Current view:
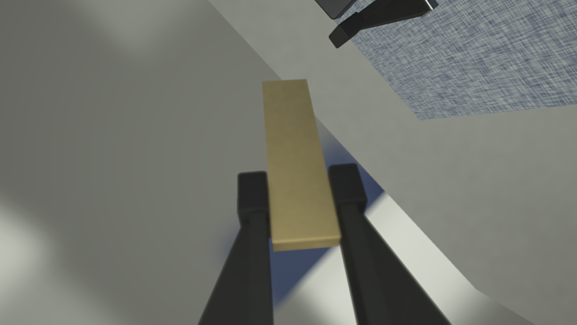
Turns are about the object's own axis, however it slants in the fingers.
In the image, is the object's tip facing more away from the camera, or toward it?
away
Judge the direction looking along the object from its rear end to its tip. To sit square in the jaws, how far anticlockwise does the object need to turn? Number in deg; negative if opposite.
+1
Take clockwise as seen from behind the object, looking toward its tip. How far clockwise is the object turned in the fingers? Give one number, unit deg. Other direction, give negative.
+1
